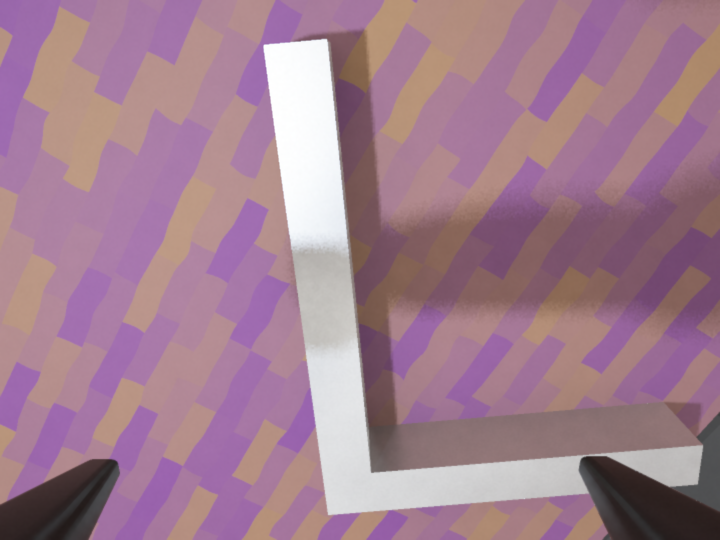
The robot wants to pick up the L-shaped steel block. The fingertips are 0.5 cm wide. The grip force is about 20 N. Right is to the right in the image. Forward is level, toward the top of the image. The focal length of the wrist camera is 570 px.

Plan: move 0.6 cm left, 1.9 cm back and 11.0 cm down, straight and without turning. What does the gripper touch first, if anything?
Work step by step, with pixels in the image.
Path of the gripper's tip: [350, 466] to [335, 316]
Height above the table: 9.5 cm to -1.4 cm
After 9.8 cm, a finger hits the table at [205, 321].
Answer: The table

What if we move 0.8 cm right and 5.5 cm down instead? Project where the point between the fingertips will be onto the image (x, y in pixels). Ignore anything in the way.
[380, 336]

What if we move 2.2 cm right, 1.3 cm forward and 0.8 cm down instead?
[465, 384]

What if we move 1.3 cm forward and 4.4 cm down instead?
[350, 308]
